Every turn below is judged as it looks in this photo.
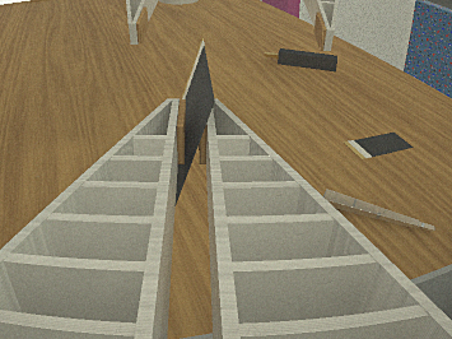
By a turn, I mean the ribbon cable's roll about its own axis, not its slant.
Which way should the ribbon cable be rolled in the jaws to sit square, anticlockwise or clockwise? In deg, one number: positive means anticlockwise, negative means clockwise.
18

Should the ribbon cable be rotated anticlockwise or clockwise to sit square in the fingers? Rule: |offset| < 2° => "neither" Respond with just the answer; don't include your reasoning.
anticlockwise
